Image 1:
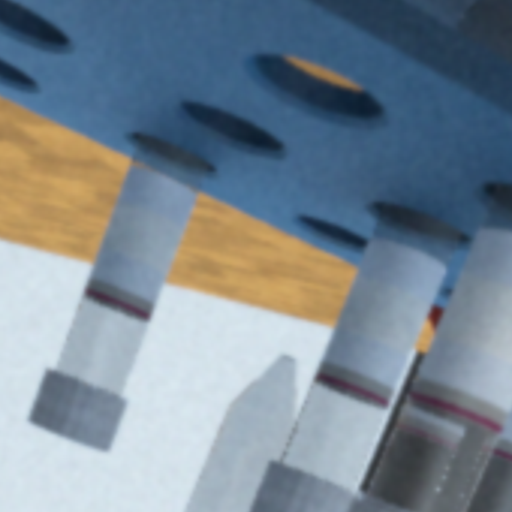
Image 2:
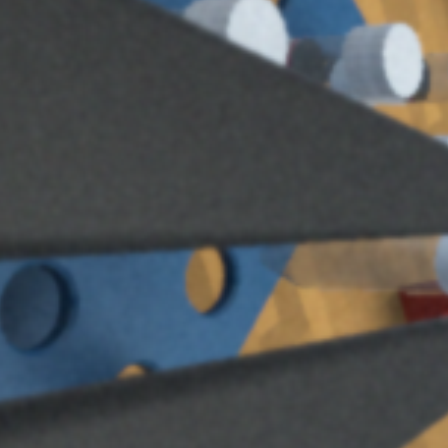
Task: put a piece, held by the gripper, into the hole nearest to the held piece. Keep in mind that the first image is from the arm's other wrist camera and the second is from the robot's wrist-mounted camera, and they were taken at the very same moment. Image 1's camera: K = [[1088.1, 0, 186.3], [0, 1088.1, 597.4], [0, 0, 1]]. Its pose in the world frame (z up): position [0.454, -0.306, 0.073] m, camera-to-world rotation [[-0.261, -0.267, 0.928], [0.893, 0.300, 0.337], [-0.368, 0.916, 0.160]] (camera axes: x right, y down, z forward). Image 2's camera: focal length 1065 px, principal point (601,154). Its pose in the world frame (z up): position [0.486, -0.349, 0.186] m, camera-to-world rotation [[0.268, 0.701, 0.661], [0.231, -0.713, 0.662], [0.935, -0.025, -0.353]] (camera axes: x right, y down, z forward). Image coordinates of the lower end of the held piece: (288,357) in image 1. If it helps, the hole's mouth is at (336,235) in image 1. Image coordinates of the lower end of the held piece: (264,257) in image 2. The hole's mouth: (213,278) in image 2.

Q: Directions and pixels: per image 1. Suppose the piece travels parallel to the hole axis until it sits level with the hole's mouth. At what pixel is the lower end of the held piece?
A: (343,221)

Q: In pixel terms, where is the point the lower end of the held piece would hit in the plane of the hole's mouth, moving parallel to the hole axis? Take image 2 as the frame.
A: (172,256)

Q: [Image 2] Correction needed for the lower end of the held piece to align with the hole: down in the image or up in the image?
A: Down

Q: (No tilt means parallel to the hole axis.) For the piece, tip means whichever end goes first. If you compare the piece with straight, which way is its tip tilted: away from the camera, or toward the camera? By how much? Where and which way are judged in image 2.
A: Away from the camera, 2 degrees

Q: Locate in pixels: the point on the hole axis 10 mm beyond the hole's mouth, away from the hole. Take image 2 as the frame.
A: (255,278)

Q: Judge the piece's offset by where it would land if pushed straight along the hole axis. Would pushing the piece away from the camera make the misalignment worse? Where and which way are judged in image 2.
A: No

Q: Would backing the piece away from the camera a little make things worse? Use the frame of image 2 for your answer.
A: No

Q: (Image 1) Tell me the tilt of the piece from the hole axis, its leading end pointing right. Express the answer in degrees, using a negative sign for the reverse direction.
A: +1
